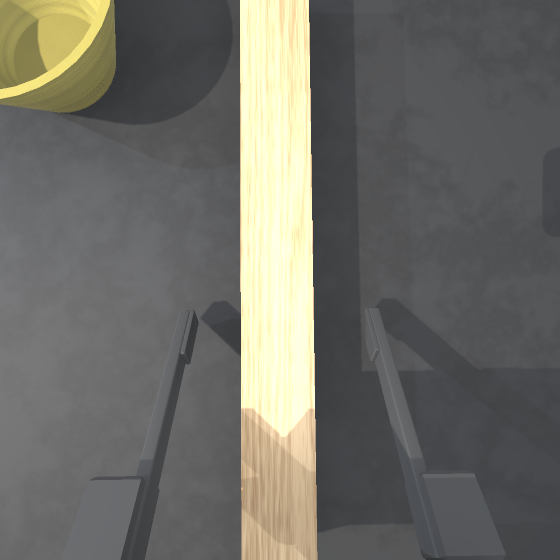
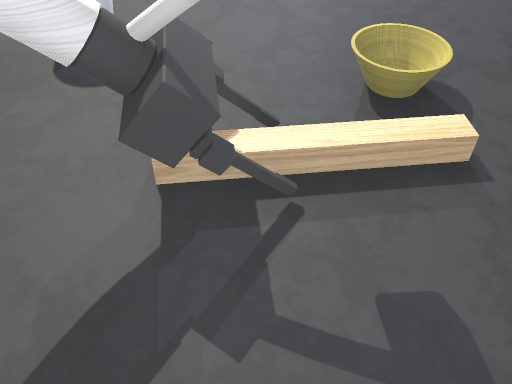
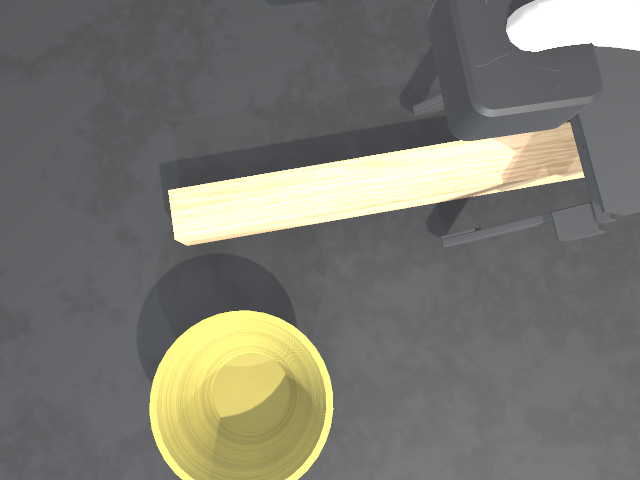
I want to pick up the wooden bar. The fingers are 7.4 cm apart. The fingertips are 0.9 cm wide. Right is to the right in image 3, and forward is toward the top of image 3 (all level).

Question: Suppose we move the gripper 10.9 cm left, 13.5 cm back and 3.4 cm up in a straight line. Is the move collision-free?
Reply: No.
